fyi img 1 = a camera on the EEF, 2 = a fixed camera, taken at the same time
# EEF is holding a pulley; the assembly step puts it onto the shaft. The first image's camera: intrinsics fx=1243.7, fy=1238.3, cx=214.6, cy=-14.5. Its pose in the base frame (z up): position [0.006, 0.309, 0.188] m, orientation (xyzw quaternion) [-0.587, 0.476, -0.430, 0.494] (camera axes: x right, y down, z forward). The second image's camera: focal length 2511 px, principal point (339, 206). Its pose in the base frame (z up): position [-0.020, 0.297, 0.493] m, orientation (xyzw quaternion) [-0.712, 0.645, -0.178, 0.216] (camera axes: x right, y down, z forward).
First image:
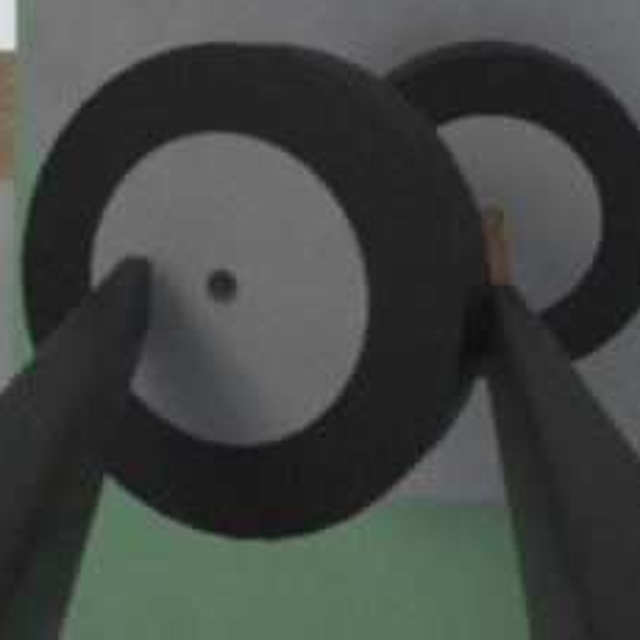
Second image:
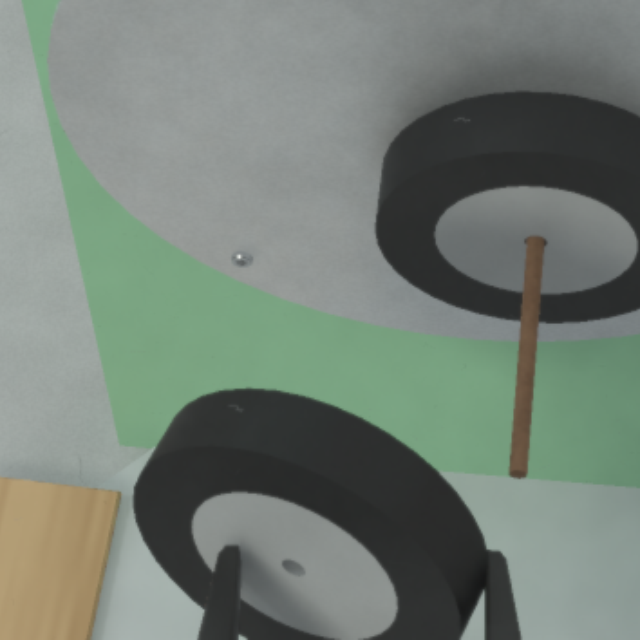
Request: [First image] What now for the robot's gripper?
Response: Tilt the pulley's tail end 18.0° right and 8.6° farther from the camera, pivoting on its leading end. Move the pulley 0.0301 m right and 0.0086 m farther from the camera. Then guide it straight on.
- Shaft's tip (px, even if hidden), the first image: (505, 327)
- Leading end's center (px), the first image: (268, 269)
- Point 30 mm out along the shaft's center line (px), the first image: (520, 439)
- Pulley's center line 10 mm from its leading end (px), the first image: (232, 283)
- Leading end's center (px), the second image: (326, 506)
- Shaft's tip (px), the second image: (518, 474)
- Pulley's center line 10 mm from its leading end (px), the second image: (300, 554)
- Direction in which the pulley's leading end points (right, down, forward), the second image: [0.40, -0.68, 0.61]
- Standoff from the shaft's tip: 0.0133 m
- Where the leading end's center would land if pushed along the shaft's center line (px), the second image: (335, 431)
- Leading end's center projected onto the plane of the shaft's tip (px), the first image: (281, 234)
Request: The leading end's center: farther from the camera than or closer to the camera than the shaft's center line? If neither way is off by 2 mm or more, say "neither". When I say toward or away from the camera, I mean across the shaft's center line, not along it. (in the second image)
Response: Closer
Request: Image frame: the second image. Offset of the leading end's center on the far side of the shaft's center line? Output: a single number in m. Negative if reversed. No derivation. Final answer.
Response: -0.0086
